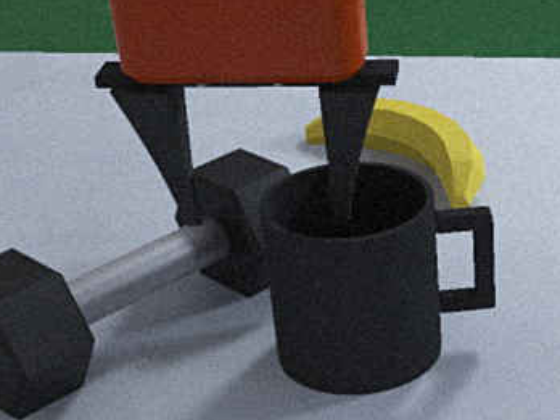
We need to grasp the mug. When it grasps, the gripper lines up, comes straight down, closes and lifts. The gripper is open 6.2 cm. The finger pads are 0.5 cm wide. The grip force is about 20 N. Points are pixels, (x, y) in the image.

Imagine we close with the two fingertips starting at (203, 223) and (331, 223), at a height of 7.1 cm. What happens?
It's held firmly, and lifts cleanly.
